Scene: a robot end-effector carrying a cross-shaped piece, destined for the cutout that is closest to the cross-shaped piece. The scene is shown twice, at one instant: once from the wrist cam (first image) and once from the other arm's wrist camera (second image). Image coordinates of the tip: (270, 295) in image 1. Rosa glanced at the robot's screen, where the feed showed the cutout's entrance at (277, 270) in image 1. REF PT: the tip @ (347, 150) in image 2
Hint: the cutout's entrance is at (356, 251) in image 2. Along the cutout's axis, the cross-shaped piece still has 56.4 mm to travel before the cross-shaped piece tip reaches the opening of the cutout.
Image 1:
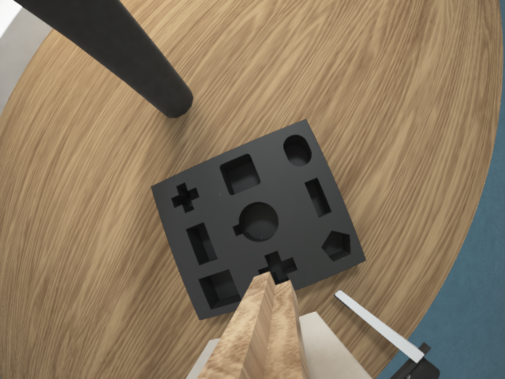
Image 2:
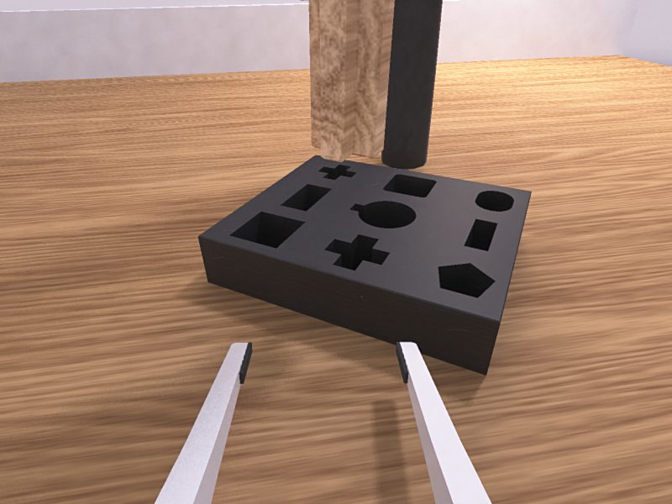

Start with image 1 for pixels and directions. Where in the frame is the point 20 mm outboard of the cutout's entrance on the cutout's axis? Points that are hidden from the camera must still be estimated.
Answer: (276, 275)

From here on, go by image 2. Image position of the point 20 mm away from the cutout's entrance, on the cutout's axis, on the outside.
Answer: (357, 218)

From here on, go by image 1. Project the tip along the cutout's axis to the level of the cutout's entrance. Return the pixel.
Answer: (274, 275)

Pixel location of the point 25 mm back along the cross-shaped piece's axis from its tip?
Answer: (268, 307)

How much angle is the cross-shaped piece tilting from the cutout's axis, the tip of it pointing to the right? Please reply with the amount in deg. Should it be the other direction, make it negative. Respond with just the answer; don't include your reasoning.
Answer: -1

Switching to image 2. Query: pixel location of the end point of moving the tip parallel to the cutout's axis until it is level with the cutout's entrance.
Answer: (346, 253)

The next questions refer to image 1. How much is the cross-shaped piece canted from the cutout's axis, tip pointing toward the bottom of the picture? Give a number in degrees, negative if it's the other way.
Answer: 1

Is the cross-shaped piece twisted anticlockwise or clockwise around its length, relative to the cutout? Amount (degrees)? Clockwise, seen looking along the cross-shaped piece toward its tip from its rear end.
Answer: 0°

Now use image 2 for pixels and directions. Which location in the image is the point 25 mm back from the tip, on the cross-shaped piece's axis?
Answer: (348, 93)

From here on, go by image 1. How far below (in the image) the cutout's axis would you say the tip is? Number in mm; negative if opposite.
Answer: 5

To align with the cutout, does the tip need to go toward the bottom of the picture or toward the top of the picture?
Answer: up

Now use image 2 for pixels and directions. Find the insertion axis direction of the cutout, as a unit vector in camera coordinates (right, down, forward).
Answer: [0.01, 0.84, 0.54]

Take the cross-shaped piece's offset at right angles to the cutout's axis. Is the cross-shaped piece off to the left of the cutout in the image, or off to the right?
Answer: It's off to the left.

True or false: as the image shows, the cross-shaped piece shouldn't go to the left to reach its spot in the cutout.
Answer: True
